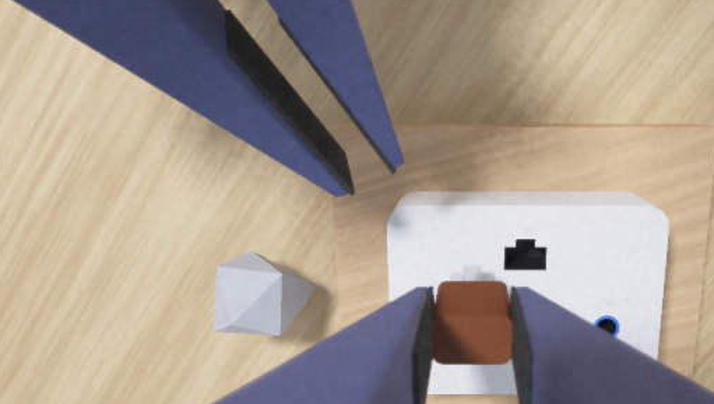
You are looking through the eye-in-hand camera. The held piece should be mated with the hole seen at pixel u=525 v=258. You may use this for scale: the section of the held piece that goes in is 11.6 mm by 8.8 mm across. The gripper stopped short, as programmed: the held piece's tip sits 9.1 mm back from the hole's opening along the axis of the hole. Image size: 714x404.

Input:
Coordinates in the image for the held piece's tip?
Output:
(472, 283)

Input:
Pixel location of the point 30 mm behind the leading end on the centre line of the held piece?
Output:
(472, 324)

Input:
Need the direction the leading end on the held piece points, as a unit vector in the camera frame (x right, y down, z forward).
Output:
[0.00, -0.28, 0.96]

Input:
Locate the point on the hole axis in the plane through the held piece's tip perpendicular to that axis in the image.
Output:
(528, 267)

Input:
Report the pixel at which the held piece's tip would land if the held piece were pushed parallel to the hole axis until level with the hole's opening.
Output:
(472, 274)

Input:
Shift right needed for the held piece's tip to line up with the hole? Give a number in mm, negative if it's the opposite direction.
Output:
16

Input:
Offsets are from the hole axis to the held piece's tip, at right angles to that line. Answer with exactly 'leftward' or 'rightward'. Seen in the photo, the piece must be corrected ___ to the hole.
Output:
rightward

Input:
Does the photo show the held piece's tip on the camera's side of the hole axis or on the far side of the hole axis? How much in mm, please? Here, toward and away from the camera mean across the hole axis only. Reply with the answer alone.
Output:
Far side, 2 mm

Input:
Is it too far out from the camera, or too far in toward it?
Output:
Too far out from the camera, 2 mm.
